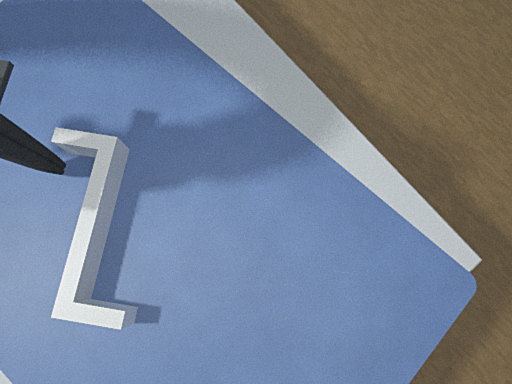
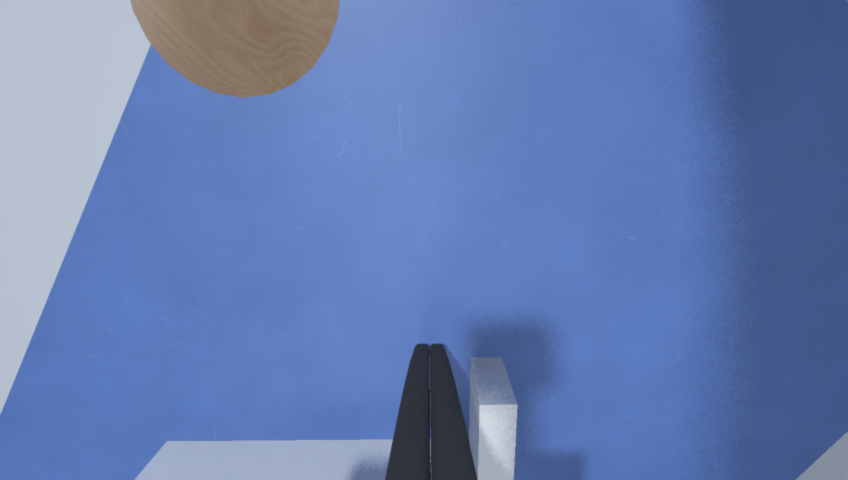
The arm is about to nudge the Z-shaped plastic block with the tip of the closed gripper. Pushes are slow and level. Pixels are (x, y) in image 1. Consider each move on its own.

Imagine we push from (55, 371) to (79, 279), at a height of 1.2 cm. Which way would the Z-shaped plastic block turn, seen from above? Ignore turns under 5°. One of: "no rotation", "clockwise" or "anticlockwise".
no rotation

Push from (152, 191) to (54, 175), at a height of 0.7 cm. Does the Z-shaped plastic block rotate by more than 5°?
Yes

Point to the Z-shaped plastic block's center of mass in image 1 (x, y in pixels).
(94, 224)

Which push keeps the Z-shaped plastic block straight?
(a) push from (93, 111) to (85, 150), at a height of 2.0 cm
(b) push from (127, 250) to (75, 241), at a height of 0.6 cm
(a)

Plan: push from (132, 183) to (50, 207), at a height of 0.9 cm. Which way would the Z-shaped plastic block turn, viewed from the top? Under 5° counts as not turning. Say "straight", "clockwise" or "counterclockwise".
counterclockwise

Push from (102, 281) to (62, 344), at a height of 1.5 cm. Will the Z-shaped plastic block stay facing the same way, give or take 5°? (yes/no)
no

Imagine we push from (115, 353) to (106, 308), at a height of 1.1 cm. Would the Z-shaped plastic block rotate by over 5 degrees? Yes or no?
No

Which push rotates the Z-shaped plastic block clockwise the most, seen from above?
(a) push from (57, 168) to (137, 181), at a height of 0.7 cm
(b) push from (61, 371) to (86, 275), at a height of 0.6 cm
(a)

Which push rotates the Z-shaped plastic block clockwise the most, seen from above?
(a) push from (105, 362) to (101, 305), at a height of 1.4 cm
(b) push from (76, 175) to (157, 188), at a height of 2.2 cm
(b)

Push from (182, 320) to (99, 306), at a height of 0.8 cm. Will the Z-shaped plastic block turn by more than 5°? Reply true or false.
true

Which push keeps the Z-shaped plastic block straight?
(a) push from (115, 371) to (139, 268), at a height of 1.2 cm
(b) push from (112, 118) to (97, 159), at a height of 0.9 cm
(b)
